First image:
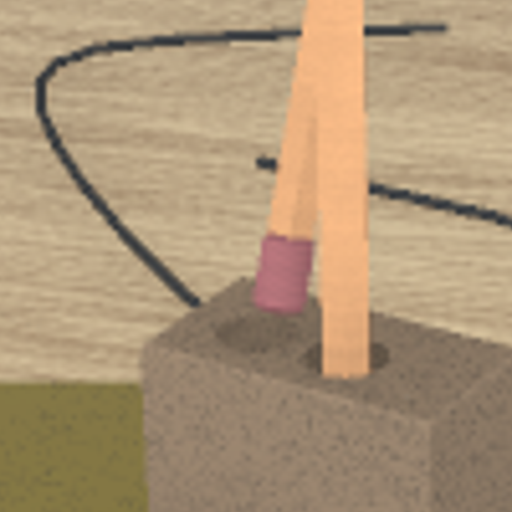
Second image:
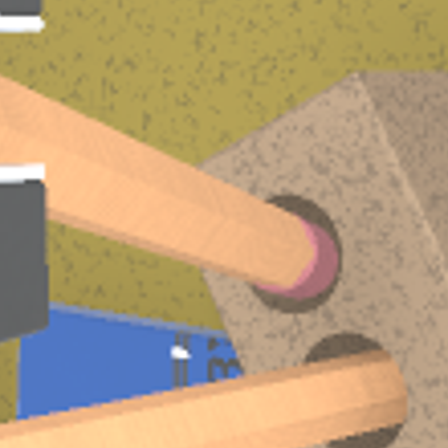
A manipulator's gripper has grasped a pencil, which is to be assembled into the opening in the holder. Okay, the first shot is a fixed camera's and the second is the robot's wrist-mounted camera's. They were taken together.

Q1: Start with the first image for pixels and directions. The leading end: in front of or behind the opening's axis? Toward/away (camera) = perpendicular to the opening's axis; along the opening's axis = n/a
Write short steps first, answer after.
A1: The first image: leading end at [277, 311], opening at [258, 333]
The second image: leading end at [300, 260], opening at [289, 254]
Let g be the gap along the axis, d the offset away from the first image's camera, and s the offset to the right in the first image
s ≈ 3.0 mm
In the first image it looks 3.3 mm out along the axis: 0.89 g + 0.45 d = 3.3
In the second image it looks 0.8 mm across the axis (down is positive): -0.79 d + 0.61 s = 0.8
Solving: g = 3.0 mm, d = 1.3 mm
So: Behind

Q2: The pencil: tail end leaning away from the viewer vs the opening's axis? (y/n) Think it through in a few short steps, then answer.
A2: If it were straight, the pencil would be seen about 64° from end-on
It's seen about 82° from end-on
Its tail end leans 82 - 64 = 18° away from the viewer, so its leading end points toward the viewer
So: Yes

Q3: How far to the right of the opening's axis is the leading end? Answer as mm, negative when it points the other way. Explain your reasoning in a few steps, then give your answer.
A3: Leading end at [277, 311], opening at [258, 333]
Gap along the axis ≈ 3.0 mm
Pushed straight in, it lands at [277, 329]
Its miss has a component of 19.8 px to the right
Scale that way ≈ 6.65 px/mm
Offset = 19.8 / 6.65 = 3.0 mm
So: 3.0

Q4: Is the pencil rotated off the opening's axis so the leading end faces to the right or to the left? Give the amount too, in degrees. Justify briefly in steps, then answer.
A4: Leading end at [277, 311]
20 mm back along its center line: [299, 180]
If it were straight, that would be at [273, 189]
The difference has a component of 27.3 px to the right
At about 6.74 px/mm, that's 27.3 / 6.74 = 4.1 mm
Its tail end leans asin(4.1 / 20) = 12° that way, so its leading end points to the left
So: Left, 12 deg

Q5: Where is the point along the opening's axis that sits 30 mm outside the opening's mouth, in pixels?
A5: [251, 150]

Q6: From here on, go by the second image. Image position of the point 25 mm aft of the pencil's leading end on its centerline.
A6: [241, 236]

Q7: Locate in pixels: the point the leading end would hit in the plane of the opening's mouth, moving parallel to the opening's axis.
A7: [316, 258]

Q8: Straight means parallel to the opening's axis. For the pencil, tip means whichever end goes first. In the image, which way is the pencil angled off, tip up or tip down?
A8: Tip down

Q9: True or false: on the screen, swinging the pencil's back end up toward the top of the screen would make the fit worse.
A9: True

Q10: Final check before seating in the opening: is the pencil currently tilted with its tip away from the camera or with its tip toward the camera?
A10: It is tilted with its tip 20° away from the camera.

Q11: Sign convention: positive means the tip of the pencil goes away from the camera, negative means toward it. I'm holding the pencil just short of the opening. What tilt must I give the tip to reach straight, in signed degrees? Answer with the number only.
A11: -20
